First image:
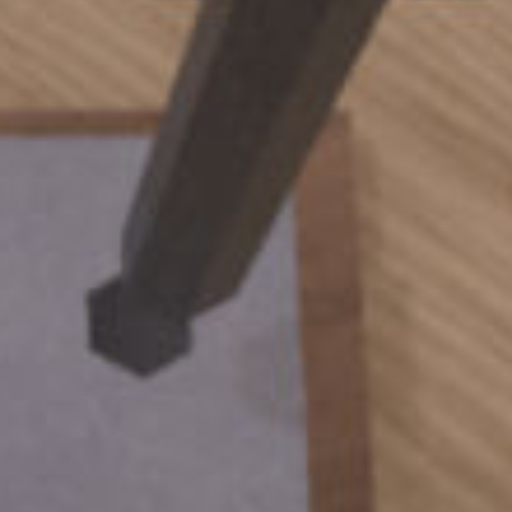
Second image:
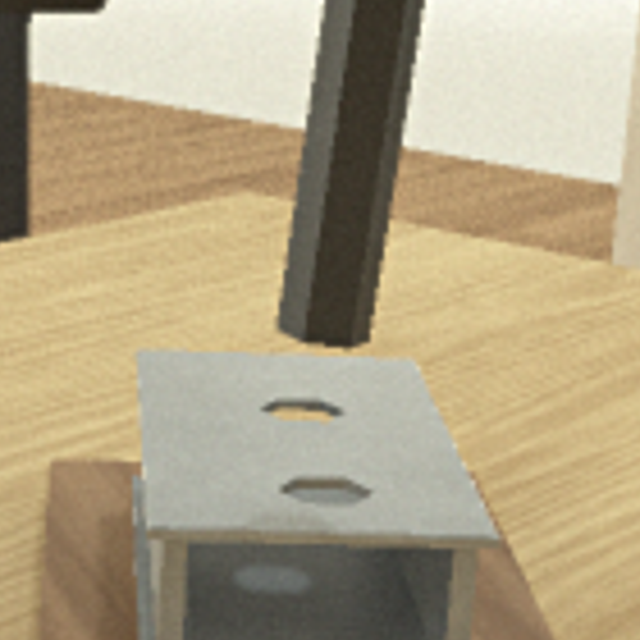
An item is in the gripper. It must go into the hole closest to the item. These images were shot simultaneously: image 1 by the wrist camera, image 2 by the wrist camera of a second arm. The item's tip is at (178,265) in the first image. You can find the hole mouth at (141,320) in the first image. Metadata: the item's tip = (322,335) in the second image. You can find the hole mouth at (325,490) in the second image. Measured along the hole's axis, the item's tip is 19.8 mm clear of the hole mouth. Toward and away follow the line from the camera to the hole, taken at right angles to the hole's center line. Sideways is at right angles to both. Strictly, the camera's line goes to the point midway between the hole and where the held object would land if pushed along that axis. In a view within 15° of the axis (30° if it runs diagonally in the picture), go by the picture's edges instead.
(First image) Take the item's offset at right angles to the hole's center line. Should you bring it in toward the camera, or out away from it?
Out away from it
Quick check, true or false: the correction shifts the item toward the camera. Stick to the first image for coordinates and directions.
False
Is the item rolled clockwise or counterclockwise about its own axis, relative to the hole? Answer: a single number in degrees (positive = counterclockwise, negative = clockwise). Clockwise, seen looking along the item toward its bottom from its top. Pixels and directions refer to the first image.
0
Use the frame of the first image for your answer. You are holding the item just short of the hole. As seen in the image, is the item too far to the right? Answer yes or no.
Yes
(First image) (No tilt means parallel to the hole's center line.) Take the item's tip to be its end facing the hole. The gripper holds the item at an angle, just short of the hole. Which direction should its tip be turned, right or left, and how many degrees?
Left, 2 degrees
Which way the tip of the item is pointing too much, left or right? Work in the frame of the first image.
It points too much to the right.
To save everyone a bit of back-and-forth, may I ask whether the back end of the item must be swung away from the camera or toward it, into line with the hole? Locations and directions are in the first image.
Toward
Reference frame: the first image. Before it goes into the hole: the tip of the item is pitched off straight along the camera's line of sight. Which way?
Toward the lens
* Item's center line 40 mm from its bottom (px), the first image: (286,12)
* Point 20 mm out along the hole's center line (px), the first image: (178,248)
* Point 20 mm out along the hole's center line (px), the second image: (335,335)
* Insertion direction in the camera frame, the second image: [-0.06, 0.92, 0.39]
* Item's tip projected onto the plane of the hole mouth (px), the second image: (313,490)
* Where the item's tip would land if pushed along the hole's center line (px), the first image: (141,335)
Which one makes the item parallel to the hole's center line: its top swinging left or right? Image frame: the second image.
Left
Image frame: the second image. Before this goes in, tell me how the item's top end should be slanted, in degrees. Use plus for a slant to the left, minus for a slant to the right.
+5°
